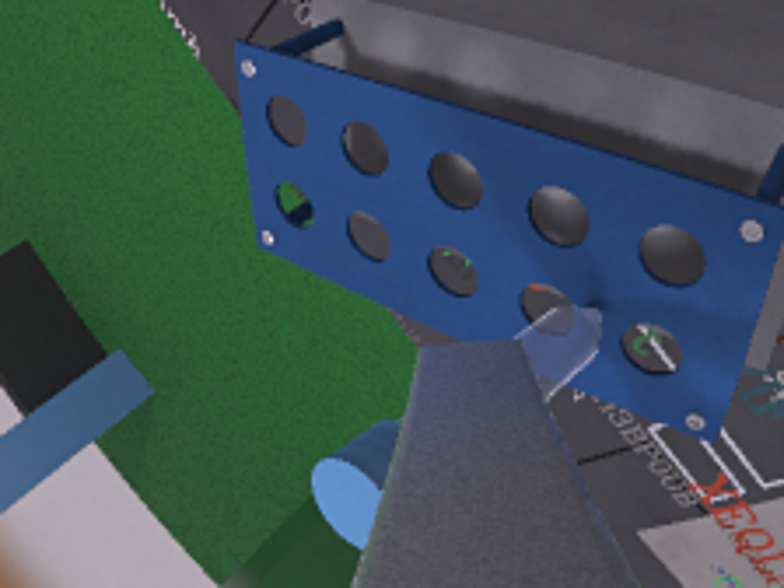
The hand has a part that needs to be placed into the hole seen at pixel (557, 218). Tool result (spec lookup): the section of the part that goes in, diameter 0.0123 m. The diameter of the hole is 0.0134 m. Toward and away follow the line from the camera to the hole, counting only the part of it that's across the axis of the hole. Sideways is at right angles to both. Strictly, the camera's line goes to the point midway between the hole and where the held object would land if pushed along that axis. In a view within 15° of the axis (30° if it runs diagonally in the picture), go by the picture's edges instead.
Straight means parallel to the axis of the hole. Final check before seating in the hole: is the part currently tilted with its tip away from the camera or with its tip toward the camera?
It is tilted with its tip 9° away from the camera.

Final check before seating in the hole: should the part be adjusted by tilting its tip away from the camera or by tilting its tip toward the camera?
It should be adjusted by tilting its tip 9° toward the camera.

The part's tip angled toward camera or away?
away

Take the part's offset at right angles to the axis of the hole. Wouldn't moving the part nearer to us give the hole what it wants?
Yes

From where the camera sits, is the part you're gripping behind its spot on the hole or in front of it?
Behind

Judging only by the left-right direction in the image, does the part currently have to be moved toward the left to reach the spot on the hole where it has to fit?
Yes

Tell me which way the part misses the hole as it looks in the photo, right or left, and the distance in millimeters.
Right, 18 millimeters

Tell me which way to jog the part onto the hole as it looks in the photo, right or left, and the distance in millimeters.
Left, 18 millimeters

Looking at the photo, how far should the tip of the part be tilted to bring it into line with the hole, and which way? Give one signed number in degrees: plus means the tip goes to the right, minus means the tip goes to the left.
-9°
